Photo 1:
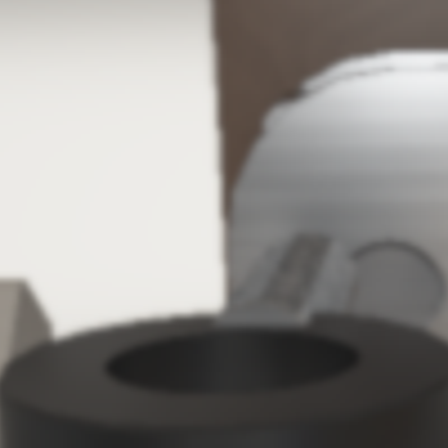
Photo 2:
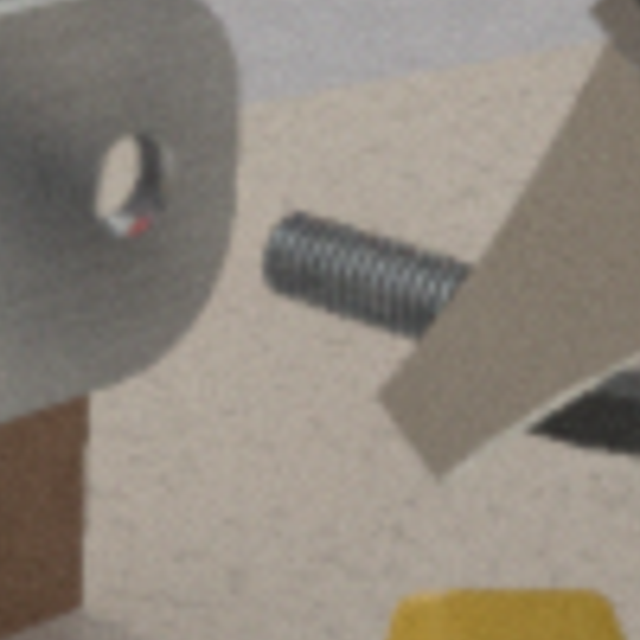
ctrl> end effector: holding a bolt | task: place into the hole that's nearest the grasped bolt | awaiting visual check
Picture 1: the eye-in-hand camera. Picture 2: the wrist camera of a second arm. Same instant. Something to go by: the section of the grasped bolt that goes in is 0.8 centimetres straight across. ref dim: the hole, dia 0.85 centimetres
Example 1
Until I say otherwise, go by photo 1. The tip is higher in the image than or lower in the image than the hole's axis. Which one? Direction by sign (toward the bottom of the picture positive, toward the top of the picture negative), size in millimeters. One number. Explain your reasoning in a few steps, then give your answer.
Tip at [308, 281], hole at [390, 298]
Gap along the axis ≈ 12.5 mm
Pushed straight in, it lands at [315, 249]
Its miss has a component of 49.7 px toward the top of the picture
Scale that way ≈ 11.67 px/mm
Offset = 49.7 / 11.67 = 4.3 mm
Answer: -4.3
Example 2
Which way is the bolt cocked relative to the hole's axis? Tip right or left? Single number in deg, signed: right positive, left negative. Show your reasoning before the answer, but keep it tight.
Tip at [308, 281]
30 mm back along its center line: [243, 388]
If it were straight, that would be at [282, 388]
The difference has a component of 39.8 px left
At about 17.07 px/mm, that's 39.8 / 17.07 = 2.3 mm
Its tail end leans asin(2.3 / 30) = 4° that way, so its tip points right
Answer: 4
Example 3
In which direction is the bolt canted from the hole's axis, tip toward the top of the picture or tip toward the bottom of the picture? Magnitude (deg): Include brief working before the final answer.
Tip at [308, 281]
30 mm back along its center line: [243, 388]
If it were straight, that would be at [282, 388]
The difference has a component of 0.5 px toward the top of the picture
At about 16.29 px/mm, that's 0.5 / 16.29 = 0.0 mm
Its tail end leans asin(0.0 / 30) = 0° that way
Answer: 0 deg
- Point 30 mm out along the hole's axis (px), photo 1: [389, 396]
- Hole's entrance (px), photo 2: [135, 183]
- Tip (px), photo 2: [287, 252]
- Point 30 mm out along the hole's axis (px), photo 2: [405, 280]
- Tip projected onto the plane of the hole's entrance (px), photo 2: [181, 214]
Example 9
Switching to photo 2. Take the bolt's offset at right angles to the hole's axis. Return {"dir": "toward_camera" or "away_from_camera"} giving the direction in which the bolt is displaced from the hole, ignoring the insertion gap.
{"dir": "away_from_camera"}
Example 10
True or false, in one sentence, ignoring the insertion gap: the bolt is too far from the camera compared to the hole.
True, it is too far from the camera.
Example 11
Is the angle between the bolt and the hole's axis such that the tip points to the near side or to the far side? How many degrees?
Near side, 4 deg
